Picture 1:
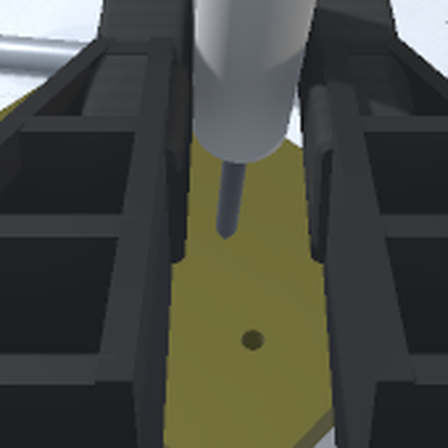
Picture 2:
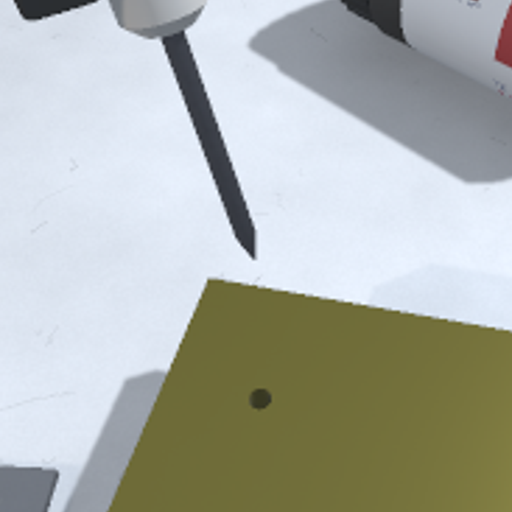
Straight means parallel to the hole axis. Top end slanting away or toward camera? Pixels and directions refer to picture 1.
toward
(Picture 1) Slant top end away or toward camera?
away
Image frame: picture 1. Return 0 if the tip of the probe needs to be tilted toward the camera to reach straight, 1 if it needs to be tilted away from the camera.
0
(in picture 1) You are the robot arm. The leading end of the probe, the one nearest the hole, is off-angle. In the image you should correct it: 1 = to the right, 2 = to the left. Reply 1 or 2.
1
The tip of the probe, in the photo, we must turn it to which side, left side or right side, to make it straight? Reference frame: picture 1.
right
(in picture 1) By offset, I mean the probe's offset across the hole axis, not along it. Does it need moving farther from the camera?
Yes.
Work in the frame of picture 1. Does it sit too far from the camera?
No.
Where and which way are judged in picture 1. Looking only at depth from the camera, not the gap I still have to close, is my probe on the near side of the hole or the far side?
It's on the near side.
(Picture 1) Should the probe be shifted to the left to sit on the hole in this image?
No
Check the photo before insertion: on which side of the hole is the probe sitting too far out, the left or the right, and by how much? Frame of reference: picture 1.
The left, 4 mm
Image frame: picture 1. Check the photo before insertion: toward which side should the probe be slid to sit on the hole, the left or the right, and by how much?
The right, 4 mm
